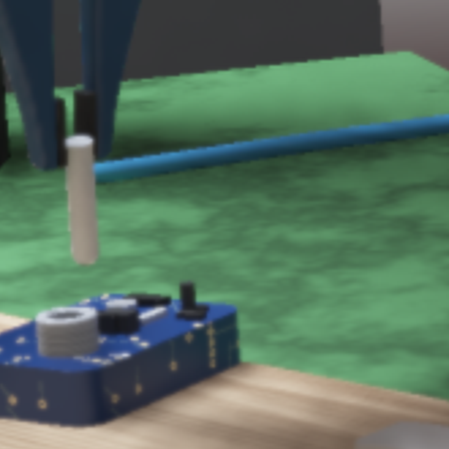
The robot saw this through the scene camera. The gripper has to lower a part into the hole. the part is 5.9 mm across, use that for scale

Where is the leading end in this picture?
[86, 264]
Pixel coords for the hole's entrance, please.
[66, 314]
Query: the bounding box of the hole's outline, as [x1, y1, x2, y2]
[47, 309, 84, 318]
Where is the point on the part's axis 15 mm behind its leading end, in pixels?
[81, 198]
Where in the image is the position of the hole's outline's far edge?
[66, 309]
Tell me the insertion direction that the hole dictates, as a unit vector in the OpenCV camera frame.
[0.06, 0.98, 0.17]
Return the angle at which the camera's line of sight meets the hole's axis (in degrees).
76
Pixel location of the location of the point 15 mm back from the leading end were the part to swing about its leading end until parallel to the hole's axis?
[80, 195]
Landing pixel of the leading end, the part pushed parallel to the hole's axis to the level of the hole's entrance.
[90, 318]
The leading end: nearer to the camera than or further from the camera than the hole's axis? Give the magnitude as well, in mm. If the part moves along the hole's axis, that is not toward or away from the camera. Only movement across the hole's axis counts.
Hard to tell from this view: somewhere between 11 mm nearer and 1 mm nearer. A closer look or another angle would help.
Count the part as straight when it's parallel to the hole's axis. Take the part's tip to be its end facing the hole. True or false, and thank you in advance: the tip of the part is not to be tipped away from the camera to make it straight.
True
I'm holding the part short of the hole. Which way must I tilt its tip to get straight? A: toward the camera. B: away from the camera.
A
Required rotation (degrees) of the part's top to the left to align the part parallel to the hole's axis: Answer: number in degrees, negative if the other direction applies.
1
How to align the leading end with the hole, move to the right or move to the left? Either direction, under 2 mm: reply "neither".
left
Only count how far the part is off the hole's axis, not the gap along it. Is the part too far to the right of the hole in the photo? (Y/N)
Y
